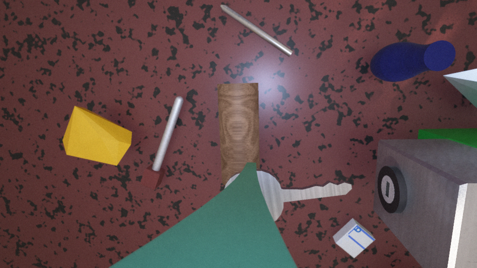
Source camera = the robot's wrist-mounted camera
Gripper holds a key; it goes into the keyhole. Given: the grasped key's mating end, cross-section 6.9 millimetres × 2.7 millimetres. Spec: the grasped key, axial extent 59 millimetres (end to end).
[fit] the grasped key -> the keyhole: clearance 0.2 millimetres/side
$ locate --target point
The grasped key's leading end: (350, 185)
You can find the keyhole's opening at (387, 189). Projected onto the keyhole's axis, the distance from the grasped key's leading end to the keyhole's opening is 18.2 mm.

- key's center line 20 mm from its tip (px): (306, 191)
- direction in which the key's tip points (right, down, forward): [0.98, -0.16, -0.12]
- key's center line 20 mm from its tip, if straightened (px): (306, 185)
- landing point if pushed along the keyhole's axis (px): (392, 185)

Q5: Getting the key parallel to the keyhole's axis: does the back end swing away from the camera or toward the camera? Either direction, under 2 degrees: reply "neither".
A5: toward

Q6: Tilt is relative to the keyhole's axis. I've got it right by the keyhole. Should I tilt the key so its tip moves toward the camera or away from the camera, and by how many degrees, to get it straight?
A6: Tip away from the camera, 3.1°

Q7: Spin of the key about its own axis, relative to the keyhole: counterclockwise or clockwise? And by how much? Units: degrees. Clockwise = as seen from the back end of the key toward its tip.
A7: Unclear from this view: somewhere between 23.0 degrees clockwise and 8.0 degrees counterclockwise. I'd look again from closer, or from another side.

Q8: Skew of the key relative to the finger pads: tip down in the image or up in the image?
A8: up

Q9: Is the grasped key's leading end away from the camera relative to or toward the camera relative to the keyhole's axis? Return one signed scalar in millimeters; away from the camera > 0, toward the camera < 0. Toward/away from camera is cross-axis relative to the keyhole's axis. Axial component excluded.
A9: -4.9

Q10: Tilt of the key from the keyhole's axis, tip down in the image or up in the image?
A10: up

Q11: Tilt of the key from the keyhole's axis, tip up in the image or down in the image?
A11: up
